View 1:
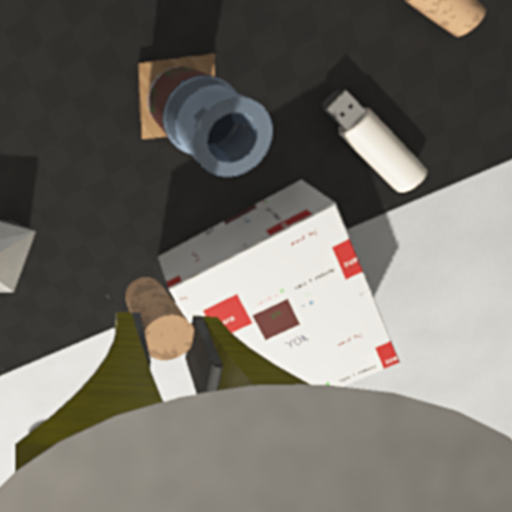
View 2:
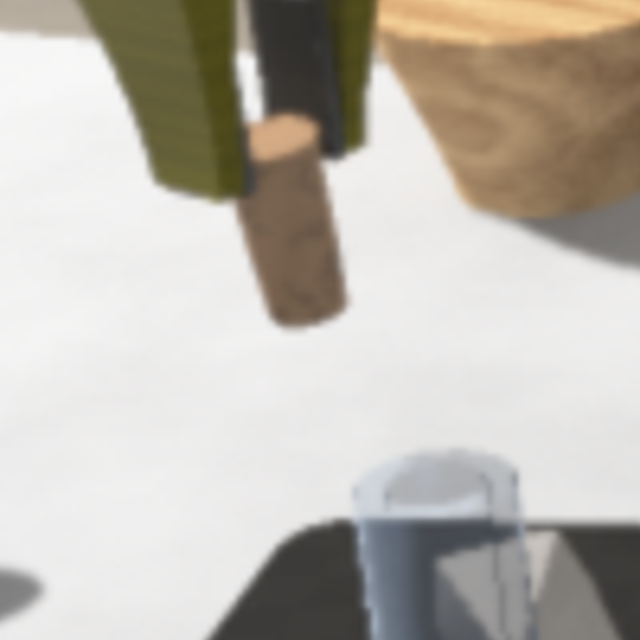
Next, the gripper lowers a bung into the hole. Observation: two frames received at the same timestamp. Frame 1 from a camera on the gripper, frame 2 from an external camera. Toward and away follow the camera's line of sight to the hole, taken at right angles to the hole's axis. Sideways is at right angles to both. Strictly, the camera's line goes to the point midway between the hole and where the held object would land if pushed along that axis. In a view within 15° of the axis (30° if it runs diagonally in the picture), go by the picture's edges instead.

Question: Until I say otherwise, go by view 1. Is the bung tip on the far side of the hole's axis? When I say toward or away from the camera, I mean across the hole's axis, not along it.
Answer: yes
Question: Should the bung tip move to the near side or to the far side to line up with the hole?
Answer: near side
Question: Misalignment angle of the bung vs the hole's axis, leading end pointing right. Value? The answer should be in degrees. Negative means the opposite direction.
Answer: -7
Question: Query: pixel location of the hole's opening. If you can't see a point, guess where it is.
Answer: (232, 138)
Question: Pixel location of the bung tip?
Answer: (144, 294)
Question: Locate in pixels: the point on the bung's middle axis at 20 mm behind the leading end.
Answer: (164, 332)
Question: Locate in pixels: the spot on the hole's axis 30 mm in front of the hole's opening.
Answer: (274, 168)
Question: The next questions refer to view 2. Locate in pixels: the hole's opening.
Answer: (434, 483)
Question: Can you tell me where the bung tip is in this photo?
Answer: (308, 309)
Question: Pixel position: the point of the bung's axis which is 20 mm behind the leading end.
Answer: (272, 160)
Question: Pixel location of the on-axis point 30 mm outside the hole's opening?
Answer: (400, 229)
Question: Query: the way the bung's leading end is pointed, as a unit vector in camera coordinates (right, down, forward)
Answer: [0.12, 0.82, 0.56]
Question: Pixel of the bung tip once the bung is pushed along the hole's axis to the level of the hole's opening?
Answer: (316, 358)
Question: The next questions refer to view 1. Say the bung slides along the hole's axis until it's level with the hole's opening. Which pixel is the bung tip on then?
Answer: (141, 283)
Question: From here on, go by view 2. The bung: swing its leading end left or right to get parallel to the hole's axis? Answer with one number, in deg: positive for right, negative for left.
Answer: -5
